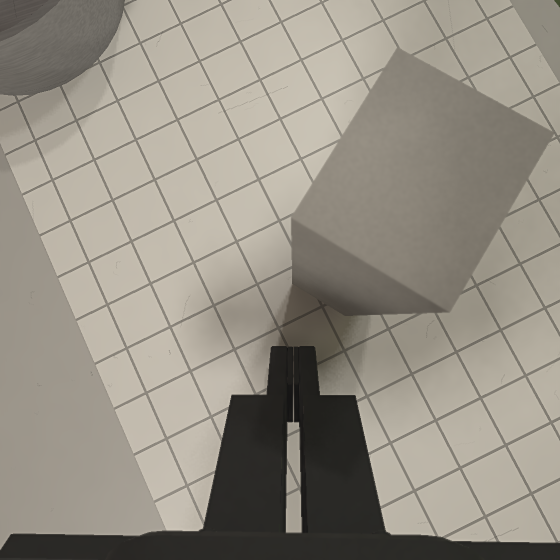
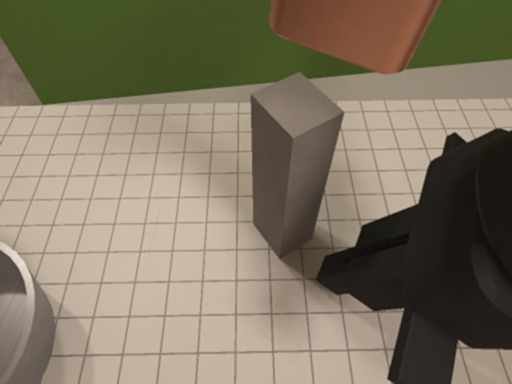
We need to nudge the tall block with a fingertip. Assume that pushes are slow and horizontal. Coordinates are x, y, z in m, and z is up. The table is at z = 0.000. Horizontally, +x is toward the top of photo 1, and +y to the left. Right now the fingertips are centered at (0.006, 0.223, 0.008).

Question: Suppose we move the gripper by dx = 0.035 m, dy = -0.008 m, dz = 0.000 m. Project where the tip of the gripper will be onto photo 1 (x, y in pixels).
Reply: (312, 278)

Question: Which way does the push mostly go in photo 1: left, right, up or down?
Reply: up

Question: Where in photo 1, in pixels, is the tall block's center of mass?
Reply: (358, 245)

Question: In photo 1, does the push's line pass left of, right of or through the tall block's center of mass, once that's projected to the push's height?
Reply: Left of it

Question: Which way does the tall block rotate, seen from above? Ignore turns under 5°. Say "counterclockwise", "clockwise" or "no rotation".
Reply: clockwise

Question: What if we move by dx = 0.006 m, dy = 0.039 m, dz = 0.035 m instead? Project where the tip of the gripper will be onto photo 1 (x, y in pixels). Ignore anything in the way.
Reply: (174, 359)

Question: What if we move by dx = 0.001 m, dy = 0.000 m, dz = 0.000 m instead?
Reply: (293, 362)
